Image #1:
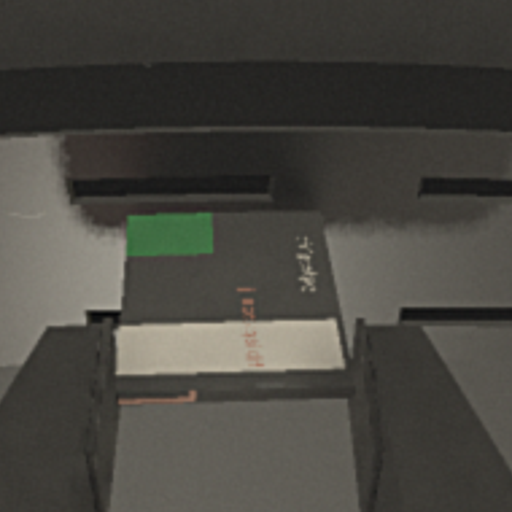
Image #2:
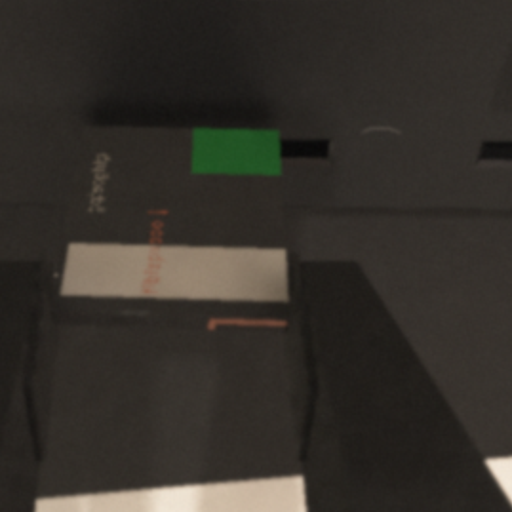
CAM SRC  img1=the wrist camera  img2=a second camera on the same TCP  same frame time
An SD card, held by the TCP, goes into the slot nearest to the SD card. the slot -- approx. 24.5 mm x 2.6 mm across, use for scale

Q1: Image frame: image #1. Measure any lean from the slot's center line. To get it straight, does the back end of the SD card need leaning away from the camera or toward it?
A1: Away from the camera

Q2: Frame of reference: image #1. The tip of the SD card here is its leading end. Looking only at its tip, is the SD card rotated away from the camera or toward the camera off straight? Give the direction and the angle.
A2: Away from the camera, 4°

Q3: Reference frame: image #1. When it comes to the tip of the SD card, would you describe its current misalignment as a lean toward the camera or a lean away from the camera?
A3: Away

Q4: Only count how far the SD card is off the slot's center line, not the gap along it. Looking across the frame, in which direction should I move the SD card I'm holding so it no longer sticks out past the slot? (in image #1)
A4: To the left.

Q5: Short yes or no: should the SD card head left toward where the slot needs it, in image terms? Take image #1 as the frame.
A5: Yes

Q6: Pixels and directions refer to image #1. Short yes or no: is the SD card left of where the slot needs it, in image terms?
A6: No

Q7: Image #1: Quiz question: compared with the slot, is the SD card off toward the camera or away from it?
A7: Away from it

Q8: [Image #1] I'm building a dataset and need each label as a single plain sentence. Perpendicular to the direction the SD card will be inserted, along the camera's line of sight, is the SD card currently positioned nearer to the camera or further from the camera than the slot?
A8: It is positioned further from the camera.

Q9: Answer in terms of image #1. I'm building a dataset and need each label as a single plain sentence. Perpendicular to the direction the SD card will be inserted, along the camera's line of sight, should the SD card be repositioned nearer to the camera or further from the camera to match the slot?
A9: It should be repositioned nearer to the camera.
